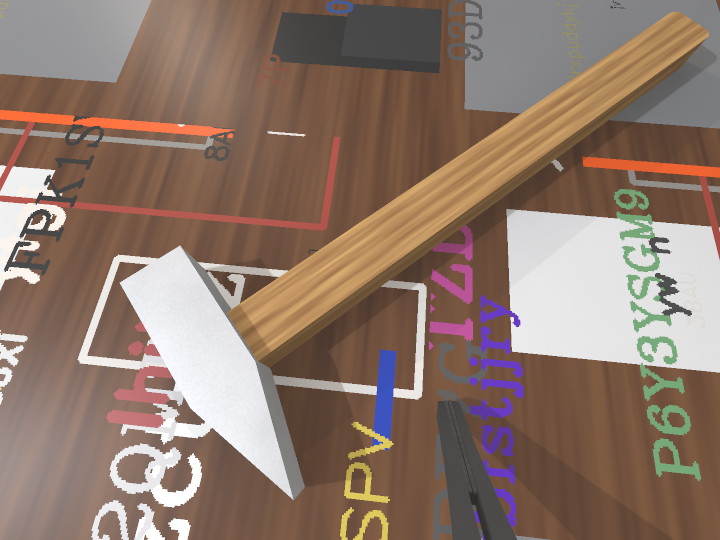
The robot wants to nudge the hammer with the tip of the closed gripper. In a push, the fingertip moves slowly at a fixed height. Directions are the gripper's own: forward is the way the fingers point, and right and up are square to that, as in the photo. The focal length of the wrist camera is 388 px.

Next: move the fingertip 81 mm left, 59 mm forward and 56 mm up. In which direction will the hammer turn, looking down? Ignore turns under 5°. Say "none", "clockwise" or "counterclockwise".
counterclockwise

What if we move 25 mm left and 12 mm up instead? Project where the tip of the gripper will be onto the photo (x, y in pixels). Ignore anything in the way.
(375, 379)

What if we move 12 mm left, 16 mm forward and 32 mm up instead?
(411, 303)

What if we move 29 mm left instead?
(364, 406)

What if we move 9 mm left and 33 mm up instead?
(428, 326)
